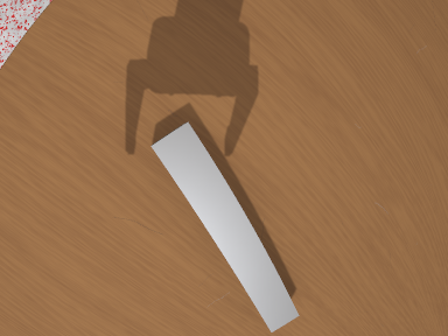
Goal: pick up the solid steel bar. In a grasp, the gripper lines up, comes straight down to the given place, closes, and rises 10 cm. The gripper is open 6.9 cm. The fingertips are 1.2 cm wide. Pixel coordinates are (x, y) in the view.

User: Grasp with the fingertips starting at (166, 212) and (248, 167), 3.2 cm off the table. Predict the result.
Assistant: The fingers miss it, and close on air.
